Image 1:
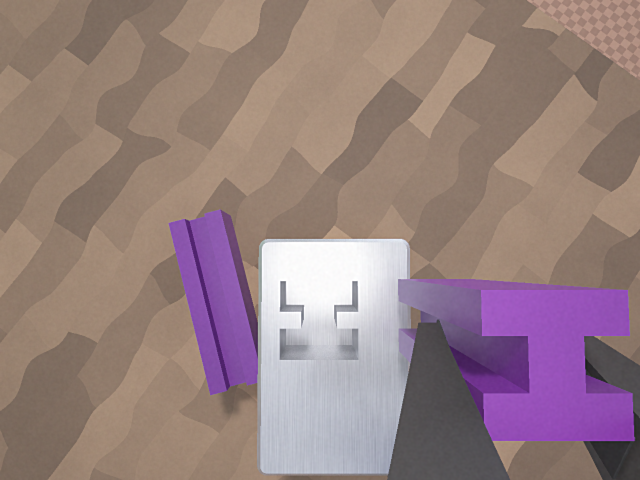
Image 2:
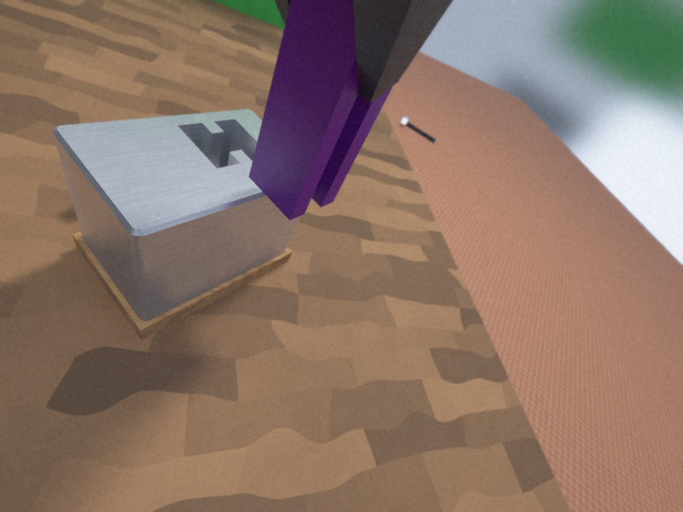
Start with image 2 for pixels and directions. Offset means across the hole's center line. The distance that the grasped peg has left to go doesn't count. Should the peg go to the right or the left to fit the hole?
It should go to the left.
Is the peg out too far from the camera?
No
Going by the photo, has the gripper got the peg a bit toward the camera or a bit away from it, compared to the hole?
A bit toward the camera, 28 mm.
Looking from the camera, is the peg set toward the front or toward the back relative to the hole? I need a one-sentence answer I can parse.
It is set toward the front.
